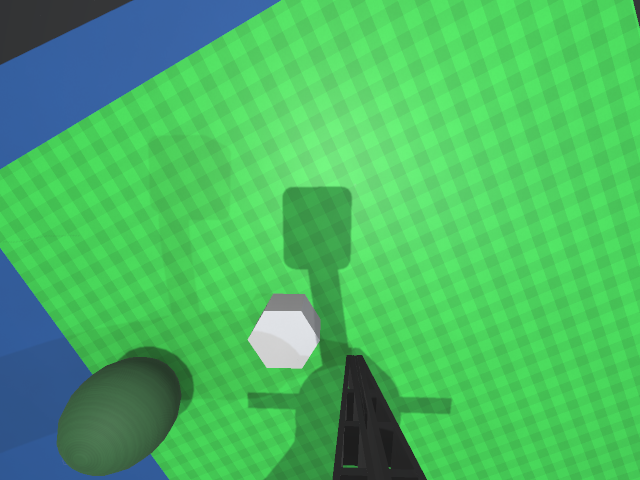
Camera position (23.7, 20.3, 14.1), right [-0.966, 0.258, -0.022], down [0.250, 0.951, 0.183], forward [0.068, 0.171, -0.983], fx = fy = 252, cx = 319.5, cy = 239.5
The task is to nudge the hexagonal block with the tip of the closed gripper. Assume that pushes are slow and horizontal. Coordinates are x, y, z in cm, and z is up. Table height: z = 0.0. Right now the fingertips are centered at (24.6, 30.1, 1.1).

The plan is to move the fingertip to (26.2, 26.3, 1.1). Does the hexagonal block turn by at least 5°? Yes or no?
Yes

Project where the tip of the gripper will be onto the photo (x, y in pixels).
(309, 309)
